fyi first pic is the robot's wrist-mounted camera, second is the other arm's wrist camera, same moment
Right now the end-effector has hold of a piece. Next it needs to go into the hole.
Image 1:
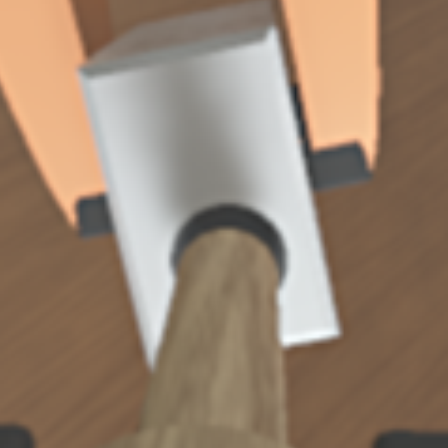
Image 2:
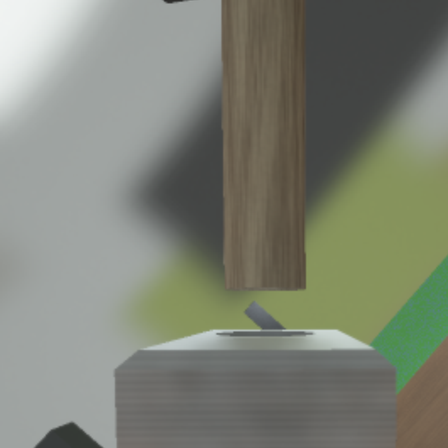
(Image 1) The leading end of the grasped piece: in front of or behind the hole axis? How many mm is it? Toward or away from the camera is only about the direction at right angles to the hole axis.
0.0 mm

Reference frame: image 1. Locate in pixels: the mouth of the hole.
[229, 260]

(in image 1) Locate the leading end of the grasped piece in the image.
[227, 278]

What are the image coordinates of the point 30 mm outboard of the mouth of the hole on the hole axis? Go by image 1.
[218, 371]

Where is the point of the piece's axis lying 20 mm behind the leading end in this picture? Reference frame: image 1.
[220, 353]

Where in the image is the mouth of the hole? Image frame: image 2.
[265, 333]

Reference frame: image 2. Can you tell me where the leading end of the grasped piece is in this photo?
[265, 289]

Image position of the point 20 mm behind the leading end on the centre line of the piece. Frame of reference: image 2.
[264, 142]

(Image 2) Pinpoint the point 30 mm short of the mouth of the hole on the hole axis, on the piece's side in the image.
[264, 113]

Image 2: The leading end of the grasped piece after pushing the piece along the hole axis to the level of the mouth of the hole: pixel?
[265, 333]

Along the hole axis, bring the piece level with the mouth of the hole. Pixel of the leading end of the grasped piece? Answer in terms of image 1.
[229, 260]
